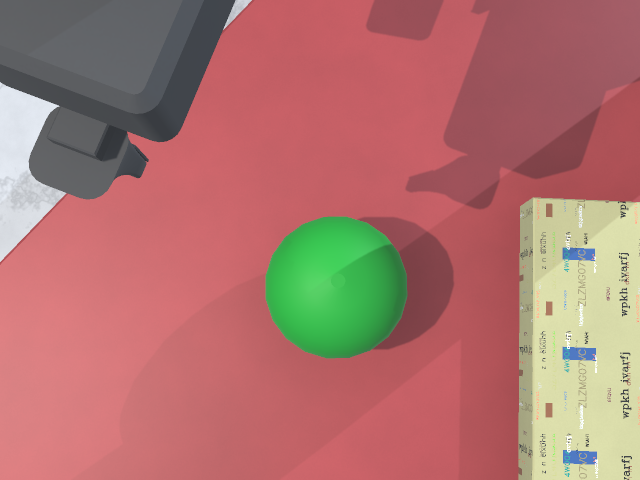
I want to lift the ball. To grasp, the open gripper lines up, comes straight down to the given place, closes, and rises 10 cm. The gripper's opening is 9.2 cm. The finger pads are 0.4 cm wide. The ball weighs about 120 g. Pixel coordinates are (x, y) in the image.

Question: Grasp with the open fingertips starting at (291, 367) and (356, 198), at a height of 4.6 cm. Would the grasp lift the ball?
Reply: Yes
